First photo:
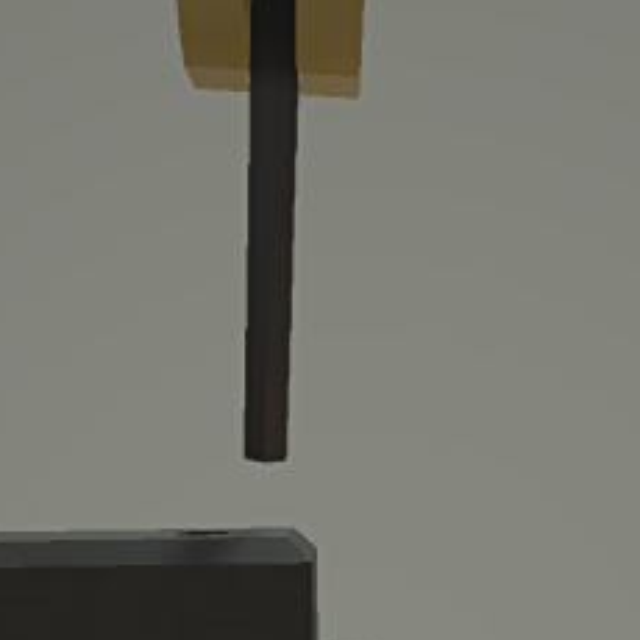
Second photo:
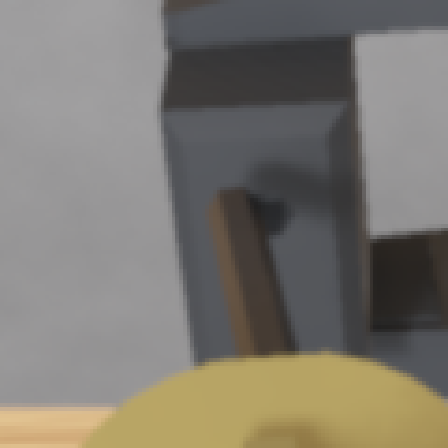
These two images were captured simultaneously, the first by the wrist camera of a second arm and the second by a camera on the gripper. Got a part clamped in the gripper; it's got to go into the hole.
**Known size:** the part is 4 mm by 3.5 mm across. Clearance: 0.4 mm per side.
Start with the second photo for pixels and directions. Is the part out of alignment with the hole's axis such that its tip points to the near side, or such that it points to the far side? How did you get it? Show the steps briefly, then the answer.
Tip at [232, 206]
10 mm back along its center line: [250, 279]
If it were straight, that would be at [224, 290]
The difference has a component of 10.7 px to the near side
At about 11.13 px/mm, that's 10.7 / 11.13 = 1.0 mm
Its rear end leans asin(1.0 / 10) = 6° that way, so its tip points to the far side
=> Far side

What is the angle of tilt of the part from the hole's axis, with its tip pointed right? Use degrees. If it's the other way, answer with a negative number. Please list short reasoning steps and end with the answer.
Tip at [232, 206]
10 mm back along its center line: [250, 279]
If it were straight, that would be at [224, 290]
The difference has a component of 24.7 px right
At about 14.07 px/mm, that's 24.7 / 14.07 = 1.8 mm
Its rear end leans asin(1.8 / 10) = 10° that way, so its tip points left
=> -10

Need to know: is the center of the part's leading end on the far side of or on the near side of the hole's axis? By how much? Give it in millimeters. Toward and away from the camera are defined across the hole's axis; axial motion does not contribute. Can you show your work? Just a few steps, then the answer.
The second photo: tip at [232, 206], hole at [264, 215]
The first photo: tip at [265, 458], hole at [201, 533]
Let g be the gap along the axis, d the offset away from the second photo's camera, and s the offset to the right in the second photo
s ≈ -2.5 mm
In the second photo it looks -0.5 mm out along the axis: 0.6 g + 0.8 d + 0.01 s = -0.5
In the first photo it looks 5.9 mm out along the axis: 1.0 g + 0.02 d - 0.06 s = 5.9
Solving: g = 5.8 mm, d = -5.0 mm
=> 5.0 mm to the near side
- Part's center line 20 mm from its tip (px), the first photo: [271, 195]
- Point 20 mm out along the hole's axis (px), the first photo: [190, 276]
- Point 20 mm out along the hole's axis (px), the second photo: [252, 386]
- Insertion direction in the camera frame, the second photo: [0.02, -0.48, 0.88]
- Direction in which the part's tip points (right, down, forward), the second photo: [-0.16, -0.40, 0.90]
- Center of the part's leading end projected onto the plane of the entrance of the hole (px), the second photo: [236, 161]
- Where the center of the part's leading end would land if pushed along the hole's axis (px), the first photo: [267, 530]

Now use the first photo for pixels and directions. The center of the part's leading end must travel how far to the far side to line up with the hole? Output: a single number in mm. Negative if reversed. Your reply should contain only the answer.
-1.2

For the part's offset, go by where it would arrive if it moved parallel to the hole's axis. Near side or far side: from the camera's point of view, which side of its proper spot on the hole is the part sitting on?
Far side
